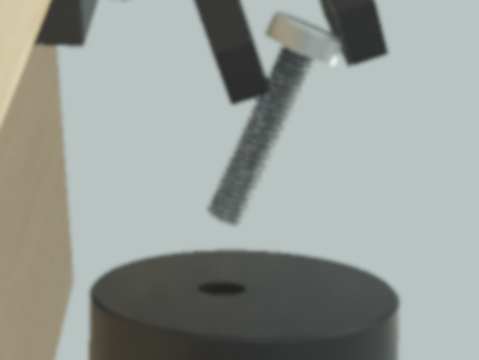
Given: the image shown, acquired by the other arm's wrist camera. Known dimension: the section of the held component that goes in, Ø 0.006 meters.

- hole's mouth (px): (221, 288)
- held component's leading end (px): (223, 217)
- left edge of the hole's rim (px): (197, 288)
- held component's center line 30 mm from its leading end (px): (303, 40)
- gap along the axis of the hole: 11.2 mm
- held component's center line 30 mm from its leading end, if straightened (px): (226, 22)
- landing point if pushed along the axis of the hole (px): (221, 288)

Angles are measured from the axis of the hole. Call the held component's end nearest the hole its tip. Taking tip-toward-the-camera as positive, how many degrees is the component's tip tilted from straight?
-5 degrees

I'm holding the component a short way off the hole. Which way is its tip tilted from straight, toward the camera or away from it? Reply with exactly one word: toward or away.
away

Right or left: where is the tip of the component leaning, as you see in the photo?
left

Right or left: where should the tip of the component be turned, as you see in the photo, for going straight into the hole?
right
